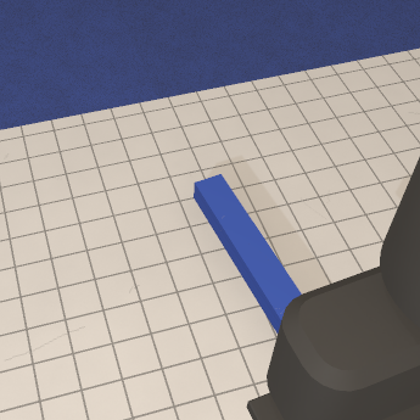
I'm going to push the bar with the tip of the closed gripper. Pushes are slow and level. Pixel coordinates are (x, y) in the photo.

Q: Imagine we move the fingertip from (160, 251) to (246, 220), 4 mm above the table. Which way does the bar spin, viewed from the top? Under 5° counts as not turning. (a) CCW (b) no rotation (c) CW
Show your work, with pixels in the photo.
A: In the photo, it goes mostly right.
The center of mass is at (260, 269).
The push's line passes above the center of mass.
Pushing right, above the center of mass, turns it clockwise.
Answer: c
